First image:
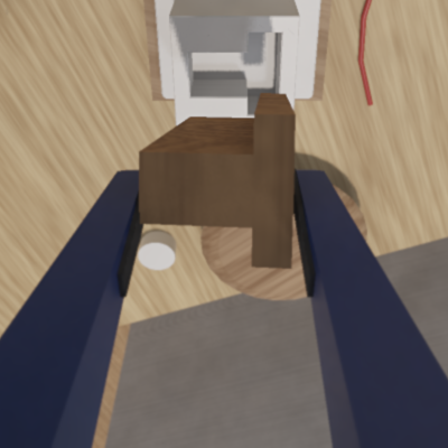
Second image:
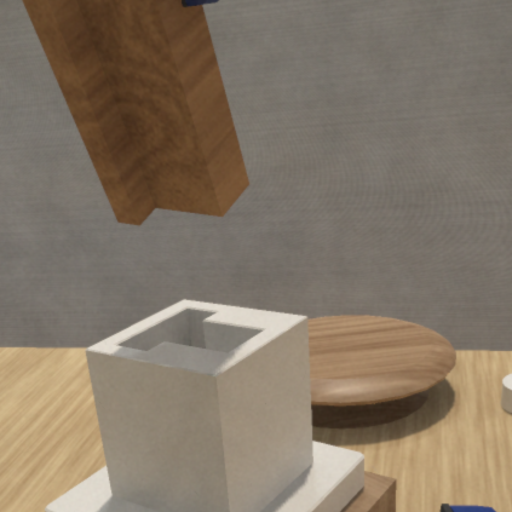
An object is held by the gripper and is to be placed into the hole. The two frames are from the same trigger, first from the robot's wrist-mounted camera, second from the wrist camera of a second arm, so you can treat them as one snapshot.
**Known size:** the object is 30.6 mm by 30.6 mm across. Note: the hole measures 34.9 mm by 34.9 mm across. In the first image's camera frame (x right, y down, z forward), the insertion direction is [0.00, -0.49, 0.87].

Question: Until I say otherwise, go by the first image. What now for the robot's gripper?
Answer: Swing the object's tail end 4° right and 24° away from the camera, pivoting on its tip. Move the object 4.5 mm towards the camera. Then guide it straight in.
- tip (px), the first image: (237, 139)
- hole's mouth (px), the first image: (234, 75)
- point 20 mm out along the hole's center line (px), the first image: (234, 100)
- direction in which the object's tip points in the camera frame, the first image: [0.07, -0.10, 0.99]
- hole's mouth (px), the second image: (197, 332)
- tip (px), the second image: (190, 194)
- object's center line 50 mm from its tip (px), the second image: (128, 10)
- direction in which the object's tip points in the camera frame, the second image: [0.27, 0.63, 0.73]
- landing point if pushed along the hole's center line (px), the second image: (204, 326)
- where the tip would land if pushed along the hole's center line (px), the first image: (236, 86)
